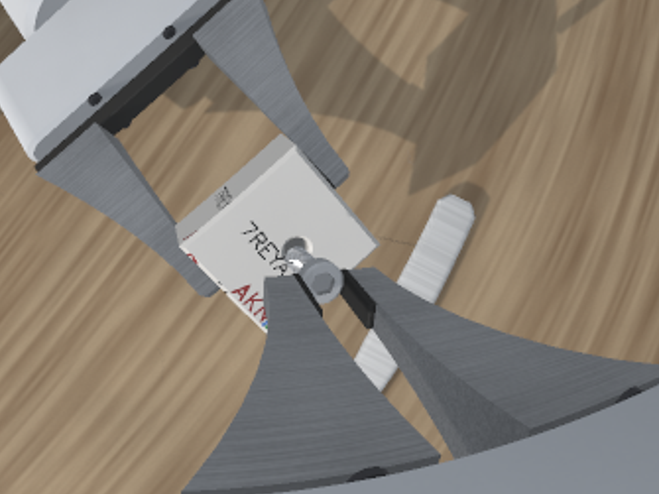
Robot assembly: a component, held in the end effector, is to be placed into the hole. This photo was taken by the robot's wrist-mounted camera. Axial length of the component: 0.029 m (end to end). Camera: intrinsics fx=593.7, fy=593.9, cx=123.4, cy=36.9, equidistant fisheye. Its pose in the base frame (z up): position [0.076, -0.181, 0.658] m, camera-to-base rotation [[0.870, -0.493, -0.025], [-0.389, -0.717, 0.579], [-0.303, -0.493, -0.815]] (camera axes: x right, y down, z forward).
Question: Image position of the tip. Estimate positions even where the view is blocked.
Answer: (296, 257)
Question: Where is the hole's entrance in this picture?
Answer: (297, 250)
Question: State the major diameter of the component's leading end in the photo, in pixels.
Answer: 23
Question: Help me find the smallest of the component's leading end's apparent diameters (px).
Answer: 21
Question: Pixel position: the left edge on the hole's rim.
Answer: (284, 251)
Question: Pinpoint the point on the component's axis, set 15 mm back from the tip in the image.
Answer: (309, 270)
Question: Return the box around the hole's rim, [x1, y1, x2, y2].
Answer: [284, 238, 309, 262]
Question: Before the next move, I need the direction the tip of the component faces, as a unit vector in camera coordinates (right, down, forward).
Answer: [0.08, 0.16, 0.98]
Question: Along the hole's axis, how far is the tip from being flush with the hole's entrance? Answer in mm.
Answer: 10.1 mm
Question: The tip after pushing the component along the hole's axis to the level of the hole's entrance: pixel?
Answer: (286, 244)
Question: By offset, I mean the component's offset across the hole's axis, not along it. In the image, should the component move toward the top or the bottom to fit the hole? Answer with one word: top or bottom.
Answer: bottom
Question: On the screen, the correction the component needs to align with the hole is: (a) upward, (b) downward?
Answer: (b) downward
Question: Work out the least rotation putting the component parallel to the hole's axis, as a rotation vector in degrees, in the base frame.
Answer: [11, -2, -1]
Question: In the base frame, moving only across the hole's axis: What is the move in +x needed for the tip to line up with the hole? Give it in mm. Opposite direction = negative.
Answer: 1.6
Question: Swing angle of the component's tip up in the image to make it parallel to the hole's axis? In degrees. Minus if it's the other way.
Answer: 10
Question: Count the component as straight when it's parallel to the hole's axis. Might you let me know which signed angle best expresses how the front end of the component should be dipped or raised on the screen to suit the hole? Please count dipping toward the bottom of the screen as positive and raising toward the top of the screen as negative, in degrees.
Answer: -10°
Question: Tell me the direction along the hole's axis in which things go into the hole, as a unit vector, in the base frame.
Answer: [0.00, 0.58, -0.82]
